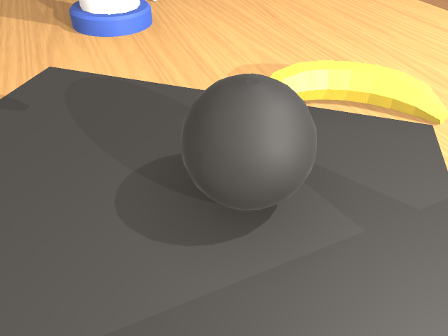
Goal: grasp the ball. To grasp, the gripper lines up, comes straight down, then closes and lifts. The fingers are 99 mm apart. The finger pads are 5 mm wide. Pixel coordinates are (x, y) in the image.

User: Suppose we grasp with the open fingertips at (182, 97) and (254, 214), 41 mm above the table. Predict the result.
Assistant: It slips out of the fingers as they lift.
